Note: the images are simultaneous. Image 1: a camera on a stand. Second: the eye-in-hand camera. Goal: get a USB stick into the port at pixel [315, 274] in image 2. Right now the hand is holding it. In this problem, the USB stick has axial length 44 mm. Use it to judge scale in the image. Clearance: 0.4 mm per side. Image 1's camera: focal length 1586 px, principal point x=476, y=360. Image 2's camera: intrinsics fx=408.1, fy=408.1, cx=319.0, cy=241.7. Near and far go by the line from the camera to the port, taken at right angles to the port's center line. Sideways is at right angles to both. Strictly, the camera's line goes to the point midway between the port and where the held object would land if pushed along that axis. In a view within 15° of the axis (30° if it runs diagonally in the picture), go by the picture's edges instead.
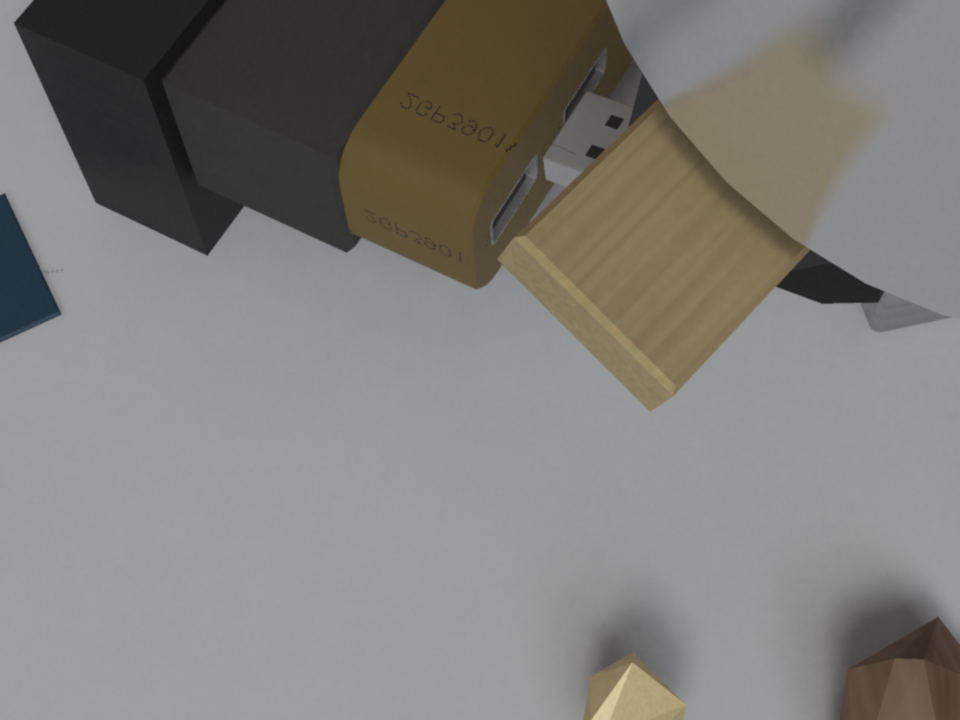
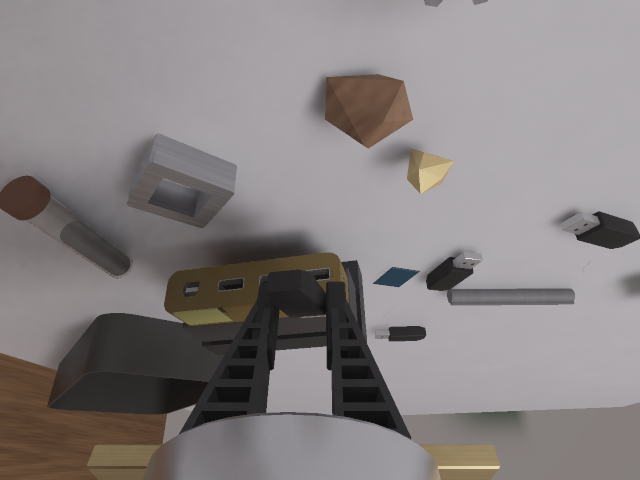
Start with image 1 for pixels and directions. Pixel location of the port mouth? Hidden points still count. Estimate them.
x=514, y=199
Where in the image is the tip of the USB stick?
x=565, y=134
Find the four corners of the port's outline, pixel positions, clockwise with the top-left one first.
x=535, y=155, x=536, y=176, x=493, y=243, x=491, y=222
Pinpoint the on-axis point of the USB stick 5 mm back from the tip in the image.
x=600, y=147
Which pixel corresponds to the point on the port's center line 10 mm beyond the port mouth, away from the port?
x=578, y=227
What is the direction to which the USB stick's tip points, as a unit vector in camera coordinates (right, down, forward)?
[-0.86, -0.36, 0.35]
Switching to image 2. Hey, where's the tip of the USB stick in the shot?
x=314, y=312
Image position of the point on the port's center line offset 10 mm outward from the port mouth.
x=310, y=266
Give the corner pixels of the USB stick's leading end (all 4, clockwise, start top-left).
x=300, y=307, x=328, y=305, x=328, y=316, x=300, y=318
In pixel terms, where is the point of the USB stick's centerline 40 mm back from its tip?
x=287, y=284
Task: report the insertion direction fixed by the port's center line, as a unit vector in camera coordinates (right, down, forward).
[0.22, 0.47, 0.85]
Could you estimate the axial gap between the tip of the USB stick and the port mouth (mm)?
8.4 mm
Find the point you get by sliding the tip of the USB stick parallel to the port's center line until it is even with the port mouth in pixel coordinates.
x=318, y=318
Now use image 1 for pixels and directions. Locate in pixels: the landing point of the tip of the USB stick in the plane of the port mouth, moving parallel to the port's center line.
x=506, y=110
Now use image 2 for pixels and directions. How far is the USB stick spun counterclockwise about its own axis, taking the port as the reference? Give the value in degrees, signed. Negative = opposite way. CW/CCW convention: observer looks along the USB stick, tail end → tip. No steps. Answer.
-1
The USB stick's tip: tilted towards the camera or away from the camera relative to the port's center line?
away
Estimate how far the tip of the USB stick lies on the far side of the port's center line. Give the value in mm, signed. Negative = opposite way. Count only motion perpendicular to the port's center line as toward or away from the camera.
-19.2
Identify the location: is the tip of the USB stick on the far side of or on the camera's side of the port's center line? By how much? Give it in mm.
camera's side, 19.2 mm
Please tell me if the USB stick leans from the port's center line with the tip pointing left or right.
right
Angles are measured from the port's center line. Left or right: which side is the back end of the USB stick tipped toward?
Left
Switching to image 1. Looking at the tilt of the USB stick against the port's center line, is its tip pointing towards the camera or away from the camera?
away
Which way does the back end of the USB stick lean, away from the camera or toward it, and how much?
Toward the camera, 4 degrees.
